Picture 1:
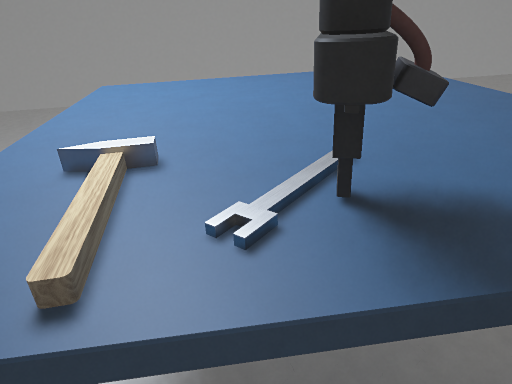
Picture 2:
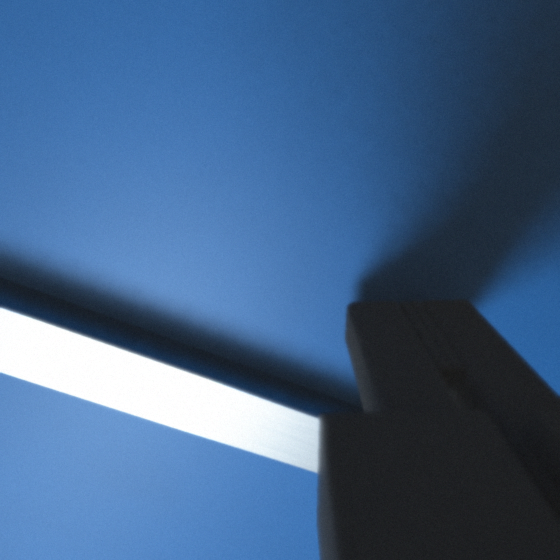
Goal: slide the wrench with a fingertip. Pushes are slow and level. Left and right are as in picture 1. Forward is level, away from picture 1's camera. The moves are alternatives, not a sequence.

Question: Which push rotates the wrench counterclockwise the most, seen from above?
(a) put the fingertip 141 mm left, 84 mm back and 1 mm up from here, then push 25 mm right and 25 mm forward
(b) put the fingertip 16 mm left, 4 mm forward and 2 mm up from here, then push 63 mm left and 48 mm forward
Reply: (b)

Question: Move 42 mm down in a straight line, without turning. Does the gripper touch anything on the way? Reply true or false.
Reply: true

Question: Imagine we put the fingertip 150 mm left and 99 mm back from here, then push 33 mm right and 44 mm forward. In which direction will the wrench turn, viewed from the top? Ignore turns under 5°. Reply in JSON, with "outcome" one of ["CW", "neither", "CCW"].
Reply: {"outcome": "neither"}

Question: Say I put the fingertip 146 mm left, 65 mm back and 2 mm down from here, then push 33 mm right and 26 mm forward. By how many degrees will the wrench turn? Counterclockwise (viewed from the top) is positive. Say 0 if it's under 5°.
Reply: 0

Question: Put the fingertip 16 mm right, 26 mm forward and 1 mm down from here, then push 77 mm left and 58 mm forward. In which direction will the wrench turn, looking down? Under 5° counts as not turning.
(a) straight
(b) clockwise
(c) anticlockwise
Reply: c

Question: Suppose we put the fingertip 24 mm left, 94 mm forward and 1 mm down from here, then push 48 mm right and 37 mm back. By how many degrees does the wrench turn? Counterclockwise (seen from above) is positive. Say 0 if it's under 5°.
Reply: -21

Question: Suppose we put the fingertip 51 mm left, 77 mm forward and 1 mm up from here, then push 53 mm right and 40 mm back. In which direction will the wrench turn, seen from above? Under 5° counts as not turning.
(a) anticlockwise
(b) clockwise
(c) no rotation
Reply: b

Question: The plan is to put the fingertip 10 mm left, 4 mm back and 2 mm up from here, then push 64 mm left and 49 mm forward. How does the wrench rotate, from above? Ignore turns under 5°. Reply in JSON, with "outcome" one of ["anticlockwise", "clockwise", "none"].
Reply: {"outcome": "anticlockwise"}

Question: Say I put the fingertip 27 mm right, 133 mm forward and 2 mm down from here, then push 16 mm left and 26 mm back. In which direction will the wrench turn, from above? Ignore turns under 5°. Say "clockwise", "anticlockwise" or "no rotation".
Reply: no rotation

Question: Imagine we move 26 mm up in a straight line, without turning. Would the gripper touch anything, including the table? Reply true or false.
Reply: false

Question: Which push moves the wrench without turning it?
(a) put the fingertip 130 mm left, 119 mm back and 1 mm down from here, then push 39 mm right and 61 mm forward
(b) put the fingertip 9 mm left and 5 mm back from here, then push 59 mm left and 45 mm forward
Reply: (a)

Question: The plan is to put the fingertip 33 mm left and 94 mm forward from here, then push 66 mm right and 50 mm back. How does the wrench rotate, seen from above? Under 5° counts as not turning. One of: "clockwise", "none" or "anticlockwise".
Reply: clockwise

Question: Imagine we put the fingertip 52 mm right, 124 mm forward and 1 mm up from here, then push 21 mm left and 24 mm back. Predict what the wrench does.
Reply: It slides along with almost no turn.
